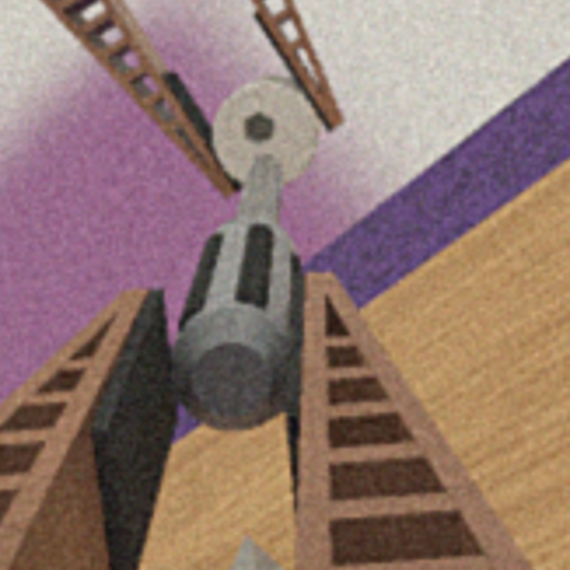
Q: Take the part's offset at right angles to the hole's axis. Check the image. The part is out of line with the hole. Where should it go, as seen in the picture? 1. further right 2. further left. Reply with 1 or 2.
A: 2

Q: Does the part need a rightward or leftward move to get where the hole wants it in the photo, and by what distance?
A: Leftward, 3.0 mm

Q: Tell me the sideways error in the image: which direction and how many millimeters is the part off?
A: Right, 3.0 mm

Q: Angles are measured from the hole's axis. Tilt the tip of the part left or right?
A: Right

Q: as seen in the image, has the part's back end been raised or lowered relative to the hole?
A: it's been lowered.

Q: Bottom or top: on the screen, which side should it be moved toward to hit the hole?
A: top

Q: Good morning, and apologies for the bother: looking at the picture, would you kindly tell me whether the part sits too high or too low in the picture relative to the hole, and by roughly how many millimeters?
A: Too low, by 7.1 mm
